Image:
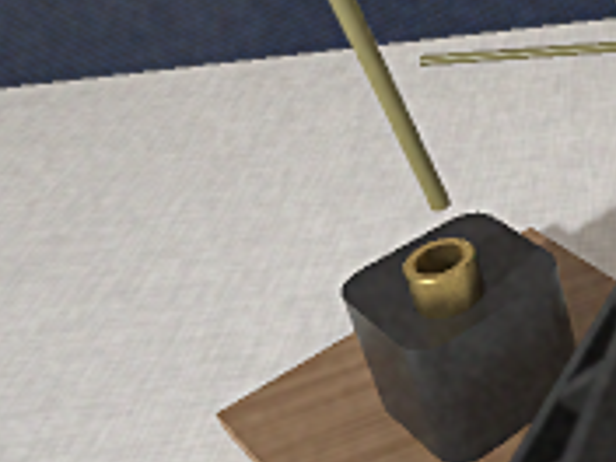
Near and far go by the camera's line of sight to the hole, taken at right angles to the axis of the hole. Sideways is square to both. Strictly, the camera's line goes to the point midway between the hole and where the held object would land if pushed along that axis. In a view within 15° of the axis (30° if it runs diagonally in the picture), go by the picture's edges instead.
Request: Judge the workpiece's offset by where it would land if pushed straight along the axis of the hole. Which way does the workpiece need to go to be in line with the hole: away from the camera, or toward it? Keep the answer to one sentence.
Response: It needs to go toward the camera.
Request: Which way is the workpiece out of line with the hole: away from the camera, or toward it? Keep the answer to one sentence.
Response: It is out of line away from the camera.
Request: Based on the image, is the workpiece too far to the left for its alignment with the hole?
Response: No
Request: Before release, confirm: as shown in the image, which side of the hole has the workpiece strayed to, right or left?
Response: Right
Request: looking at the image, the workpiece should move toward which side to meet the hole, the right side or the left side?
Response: the left side
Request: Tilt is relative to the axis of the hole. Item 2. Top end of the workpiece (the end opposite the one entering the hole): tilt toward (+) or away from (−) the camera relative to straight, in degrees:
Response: 4°
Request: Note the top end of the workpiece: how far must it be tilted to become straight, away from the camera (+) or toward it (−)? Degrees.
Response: 4°
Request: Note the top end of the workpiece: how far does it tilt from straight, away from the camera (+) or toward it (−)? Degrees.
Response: -4°
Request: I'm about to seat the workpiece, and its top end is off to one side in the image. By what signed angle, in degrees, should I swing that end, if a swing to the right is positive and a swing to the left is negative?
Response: 7°
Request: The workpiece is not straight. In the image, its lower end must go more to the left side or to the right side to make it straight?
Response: left
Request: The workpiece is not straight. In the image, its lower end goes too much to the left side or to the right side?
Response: right
